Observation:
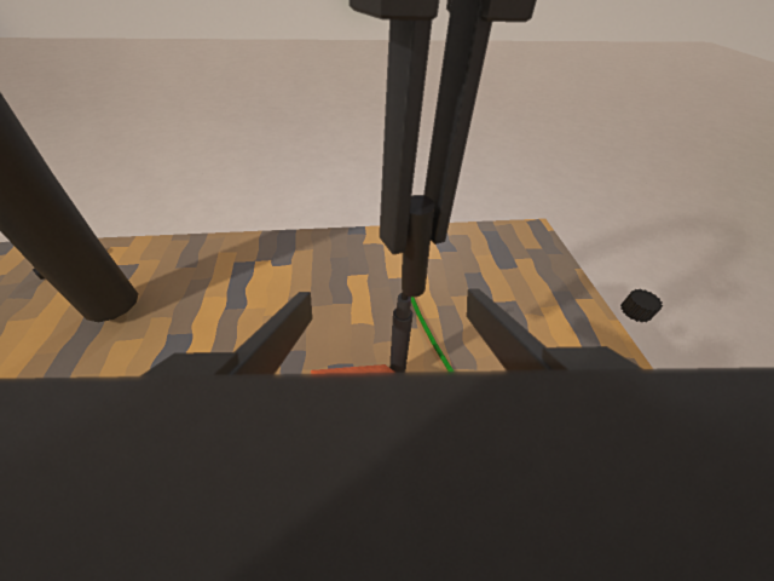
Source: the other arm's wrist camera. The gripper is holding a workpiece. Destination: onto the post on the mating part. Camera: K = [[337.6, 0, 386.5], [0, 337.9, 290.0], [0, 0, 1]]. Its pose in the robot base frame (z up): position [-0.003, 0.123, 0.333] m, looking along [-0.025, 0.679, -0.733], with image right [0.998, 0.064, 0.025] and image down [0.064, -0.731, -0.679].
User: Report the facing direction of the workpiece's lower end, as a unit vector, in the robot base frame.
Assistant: [0.04, 0.09, -0.99]

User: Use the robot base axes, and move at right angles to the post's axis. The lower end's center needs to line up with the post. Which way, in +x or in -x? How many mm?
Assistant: -x, 3.5 mm

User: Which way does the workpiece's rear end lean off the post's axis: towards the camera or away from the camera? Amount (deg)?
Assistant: Towards, 5.4 degrees

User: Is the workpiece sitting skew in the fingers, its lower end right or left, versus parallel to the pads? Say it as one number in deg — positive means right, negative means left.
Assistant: 7.8

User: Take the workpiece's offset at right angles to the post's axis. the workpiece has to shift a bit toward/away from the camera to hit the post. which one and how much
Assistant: away, 17.3 mm

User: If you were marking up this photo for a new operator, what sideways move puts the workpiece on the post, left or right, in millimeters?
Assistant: Left, 4.5 mm

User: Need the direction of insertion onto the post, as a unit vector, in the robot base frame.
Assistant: [0.00, 0.00, -1.00]

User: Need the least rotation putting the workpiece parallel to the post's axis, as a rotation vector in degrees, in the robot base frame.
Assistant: [-5, 2, 0]

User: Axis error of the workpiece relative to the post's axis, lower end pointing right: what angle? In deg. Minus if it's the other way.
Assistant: 2.1

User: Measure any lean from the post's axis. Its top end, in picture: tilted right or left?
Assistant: left

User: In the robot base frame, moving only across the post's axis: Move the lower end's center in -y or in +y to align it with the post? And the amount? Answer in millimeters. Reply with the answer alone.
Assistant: +y, 17.5 mm

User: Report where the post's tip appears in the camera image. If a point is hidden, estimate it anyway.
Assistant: (405, 286)

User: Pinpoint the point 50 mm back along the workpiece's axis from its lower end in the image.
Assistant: (418, 212)

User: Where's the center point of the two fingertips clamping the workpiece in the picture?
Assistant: (412, 239)

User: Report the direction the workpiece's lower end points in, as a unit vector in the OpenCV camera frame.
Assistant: [0.02, 0.61, 0.79]

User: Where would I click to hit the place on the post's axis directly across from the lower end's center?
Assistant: (407, 265)

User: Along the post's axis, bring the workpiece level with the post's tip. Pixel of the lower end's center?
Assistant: (410, 308)
